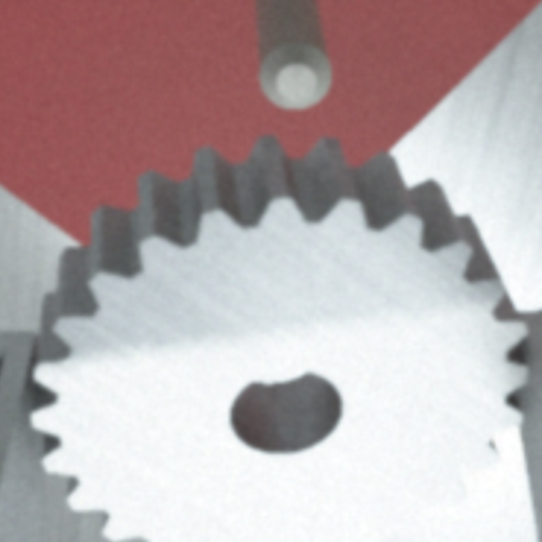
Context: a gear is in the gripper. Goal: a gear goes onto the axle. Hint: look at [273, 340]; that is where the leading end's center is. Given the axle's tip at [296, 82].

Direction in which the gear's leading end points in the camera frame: [-0.06, -0.41, 0.91]
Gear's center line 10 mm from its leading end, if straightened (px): [277, 409]
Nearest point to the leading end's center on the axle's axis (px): [322, 287]
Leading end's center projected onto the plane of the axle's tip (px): [261, 124]

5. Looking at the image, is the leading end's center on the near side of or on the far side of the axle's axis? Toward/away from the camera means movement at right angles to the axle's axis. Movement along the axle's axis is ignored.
Far side

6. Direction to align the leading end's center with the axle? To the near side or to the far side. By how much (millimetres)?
Near side, 5.2 mm

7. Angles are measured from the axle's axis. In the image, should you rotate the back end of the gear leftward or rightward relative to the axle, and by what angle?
Leftward, 4°

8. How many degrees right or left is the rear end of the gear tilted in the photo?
4° right.

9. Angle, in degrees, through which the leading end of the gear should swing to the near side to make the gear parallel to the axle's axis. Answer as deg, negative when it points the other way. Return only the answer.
-2

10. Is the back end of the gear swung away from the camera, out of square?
Yes
